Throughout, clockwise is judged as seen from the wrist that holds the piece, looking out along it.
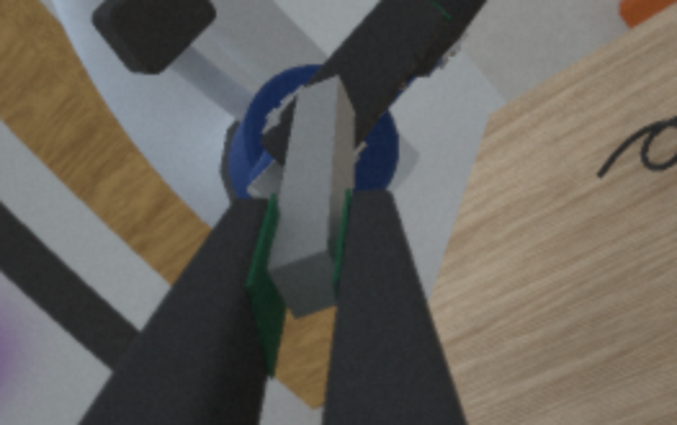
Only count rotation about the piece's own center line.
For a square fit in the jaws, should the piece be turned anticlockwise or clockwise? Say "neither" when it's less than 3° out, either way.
Clockwise
